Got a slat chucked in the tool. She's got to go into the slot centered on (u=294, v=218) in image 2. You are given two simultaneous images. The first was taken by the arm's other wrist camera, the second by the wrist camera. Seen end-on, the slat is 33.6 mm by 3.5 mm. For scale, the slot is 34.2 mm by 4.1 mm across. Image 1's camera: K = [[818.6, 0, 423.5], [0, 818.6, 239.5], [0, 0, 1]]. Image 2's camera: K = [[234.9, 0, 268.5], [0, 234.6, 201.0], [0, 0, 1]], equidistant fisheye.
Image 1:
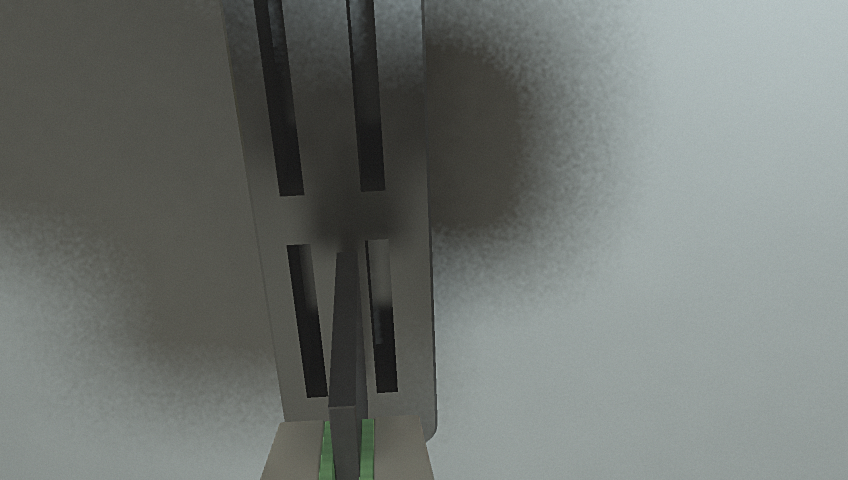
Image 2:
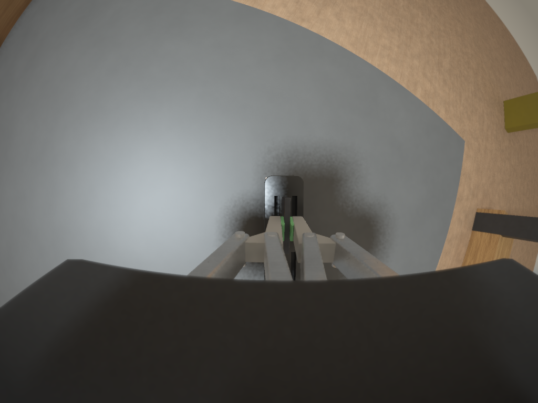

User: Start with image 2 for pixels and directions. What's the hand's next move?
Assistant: Shift the slat 8.2 mm to the right. Then slide it straight in.
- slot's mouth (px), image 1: (308, 325)
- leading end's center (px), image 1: (353, 332)
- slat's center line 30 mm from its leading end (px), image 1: (351, 453)
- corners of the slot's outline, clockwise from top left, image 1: (286, 245), (310, 243), (328, 396), (306, 398)
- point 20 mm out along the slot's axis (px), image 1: (301, 398)
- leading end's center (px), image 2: (283, 219)
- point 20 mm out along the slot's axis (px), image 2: (297, 221)
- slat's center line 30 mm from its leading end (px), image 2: (286, 224)
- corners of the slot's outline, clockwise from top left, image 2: (292, 195), (297, 195), (296, 240), (291, 240)
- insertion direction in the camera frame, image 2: [0.02, -0.03, 1.00]
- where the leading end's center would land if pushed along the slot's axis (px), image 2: (283, 218)
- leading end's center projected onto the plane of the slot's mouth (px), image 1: (353, 320)

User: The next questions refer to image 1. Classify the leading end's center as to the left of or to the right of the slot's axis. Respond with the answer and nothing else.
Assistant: right

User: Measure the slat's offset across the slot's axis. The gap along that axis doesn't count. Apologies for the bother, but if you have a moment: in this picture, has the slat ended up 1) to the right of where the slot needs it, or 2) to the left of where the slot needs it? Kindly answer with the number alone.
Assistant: 1
